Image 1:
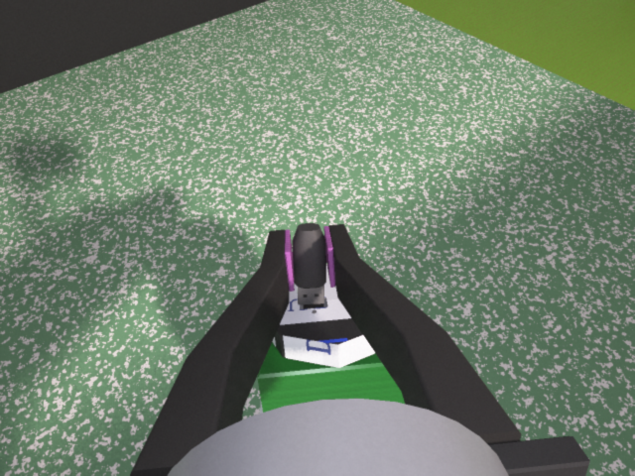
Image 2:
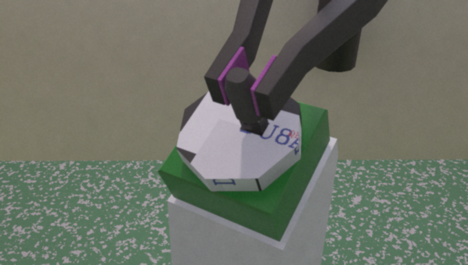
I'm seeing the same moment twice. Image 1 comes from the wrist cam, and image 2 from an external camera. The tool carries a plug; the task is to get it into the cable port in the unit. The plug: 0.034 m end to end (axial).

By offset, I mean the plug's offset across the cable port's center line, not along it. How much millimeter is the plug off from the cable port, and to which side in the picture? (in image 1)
0.9 mm to the left
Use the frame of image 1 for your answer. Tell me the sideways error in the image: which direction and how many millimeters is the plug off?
Left, 0.9 mm
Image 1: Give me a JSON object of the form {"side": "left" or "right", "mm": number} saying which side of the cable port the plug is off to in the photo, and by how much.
{"side": "left", "mm": 0.9}
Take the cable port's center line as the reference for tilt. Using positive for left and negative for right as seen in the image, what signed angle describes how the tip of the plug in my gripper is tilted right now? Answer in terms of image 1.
2°
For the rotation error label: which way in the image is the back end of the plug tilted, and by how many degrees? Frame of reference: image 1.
Right, 2°
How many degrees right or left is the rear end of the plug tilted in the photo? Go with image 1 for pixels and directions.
2° right.
